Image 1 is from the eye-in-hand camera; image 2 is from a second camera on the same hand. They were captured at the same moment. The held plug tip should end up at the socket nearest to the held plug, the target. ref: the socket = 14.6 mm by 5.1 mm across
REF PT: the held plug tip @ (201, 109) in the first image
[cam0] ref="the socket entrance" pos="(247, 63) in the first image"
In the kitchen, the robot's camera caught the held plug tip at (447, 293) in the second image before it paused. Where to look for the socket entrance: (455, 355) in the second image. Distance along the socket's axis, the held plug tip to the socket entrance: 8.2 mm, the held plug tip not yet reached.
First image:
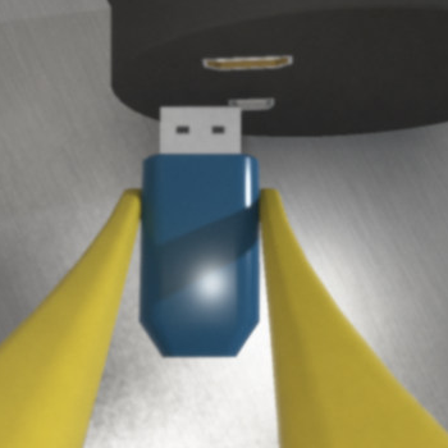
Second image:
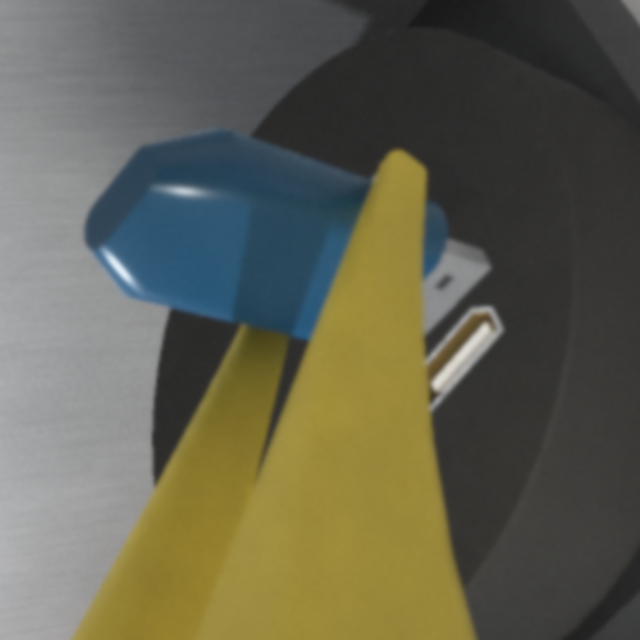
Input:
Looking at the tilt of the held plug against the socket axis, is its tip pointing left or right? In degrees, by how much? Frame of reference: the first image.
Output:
1° right
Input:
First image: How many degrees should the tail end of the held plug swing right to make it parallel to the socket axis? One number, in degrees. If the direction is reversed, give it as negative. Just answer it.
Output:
1
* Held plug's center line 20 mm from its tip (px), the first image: (200, 221)
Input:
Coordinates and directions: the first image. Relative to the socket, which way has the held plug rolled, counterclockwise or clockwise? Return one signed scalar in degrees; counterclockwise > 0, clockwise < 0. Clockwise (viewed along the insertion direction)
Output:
-3
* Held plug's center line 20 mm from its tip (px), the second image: (313, 254)
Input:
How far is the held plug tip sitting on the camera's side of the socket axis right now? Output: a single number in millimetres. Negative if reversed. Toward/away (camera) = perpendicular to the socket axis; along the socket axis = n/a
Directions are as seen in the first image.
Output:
0
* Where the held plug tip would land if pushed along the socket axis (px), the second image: (498, 308)
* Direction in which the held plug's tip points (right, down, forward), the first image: [0.00, -0.98, 0.20]
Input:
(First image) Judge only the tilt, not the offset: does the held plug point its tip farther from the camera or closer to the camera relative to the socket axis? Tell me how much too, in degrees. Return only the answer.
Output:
2° farther
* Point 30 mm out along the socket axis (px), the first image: (252, 230)
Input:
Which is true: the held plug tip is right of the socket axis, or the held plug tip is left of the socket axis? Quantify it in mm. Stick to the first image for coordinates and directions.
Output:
9 mm left
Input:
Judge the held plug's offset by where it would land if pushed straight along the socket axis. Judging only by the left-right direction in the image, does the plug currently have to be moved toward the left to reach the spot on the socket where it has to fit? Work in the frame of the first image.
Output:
No
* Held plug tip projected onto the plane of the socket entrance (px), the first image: (200, 65)
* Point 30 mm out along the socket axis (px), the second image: (250, 302)
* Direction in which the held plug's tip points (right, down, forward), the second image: [0.64, 0.25, 0.72]
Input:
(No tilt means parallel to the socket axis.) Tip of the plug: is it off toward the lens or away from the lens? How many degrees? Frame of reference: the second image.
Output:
Away from the lens, 3°
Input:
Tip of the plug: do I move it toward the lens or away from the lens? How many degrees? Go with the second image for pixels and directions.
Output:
Toward the lens, 3°
